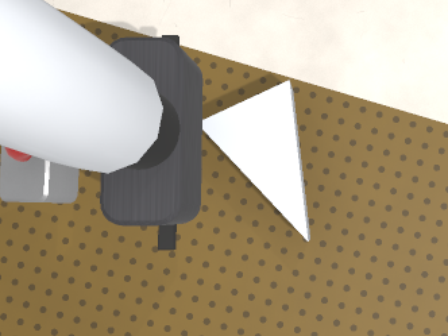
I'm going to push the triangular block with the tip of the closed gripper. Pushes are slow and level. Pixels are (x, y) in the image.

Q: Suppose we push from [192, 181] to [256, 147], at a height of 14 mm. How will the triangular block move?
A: It slides, and turns clockwise by about 30° (seen from above).
